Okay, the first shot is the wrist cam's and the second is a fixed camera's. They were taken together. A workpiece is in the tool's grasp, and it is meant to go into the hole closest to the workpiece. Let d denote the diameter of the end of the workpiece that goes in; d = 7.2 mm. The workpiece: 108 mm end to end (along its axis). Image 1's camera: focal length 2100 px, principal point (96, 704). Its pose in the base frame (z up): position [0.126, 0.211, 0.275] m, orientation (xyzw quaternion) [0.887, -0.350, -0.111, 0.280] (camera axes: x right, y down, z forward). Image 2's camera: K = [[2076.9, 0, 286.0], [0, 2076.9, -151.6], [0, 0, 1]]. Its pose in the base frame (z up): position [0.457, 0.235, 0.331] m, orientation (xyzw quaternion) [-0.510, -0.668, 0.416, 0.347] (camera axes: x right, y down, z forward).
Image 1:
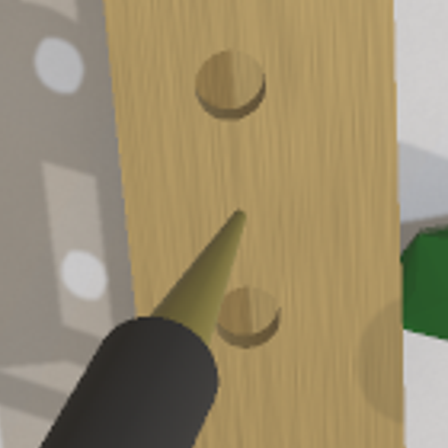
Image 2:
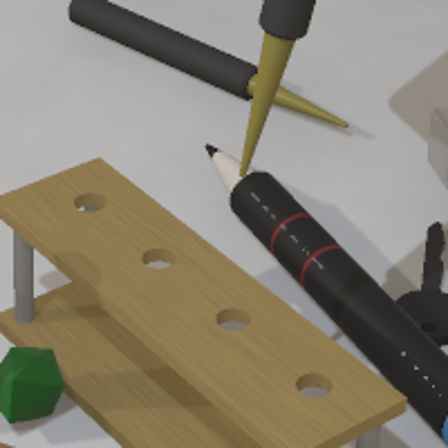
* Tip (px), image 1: (239, 217)
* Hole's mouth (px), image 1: (230, 85)
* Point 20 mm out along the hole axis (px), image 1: (240, 148)
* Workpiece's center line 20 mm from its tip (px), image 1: (196, 299)
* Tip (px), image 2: (242, 175)
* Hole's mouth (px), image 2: (233, 319)
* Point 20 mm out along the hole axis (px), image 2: (236, 245)
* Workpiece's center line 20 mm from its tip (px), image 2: (264, 94)
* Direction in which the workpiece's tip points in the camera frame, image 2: [-0.25, 0.93, 0.27]
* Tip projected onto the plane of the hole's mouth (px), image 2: (236, 316)
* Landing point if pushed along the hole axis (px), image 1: (220, 88)

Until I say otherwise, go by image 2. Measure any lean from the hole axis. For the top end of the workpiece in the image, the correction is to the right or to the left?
left

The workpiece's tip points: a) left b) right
a

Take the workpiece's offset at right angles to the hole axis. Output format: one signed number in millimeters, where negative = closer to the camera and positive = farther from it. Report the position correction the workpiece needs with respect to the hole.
-0.8

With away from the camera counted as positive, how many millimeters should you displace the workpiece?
-0.8 mm

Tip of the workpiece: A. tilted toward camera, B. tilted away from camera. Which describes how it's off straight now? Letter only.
A

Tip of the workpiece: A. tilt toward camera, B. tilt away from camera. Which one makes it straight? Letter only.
B
